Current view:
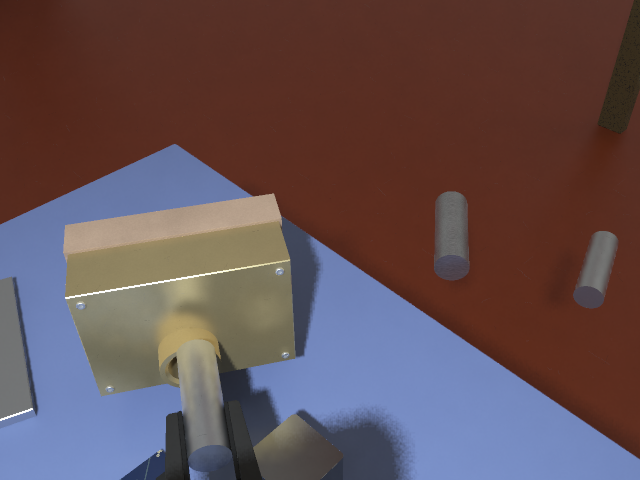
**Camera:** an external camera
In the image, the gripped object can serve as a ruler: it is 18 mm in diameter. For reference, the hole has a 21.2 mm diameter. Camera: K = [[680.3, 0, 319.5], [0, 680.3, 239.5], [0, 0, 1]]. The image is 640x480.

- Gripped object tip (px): (195, 352)
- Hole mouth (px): (190, 368)
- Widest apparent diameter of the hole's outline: 45 px
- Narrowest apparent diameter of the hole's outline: 28 px
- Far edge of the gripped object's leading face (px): (197, 365)
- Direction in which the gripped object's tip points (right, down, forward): [-0.24, -0.61, 0.76]
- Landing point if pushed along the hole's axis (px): (195, 352)
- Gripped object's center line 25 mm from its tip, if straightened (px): (201, 395)

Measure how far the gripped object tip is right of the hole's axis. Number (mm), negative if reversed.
3.1

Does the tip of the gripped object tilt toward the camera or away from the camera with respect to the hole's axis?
Away

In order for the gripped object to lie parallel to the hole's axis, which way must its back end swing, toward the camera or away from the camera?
Away

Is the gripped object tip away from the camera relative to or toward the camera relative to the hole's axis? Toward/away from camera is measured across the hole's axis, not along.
Toward

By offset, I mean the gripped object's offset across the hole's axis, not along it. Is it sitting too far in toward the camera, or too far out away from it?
Too far in toward the camera
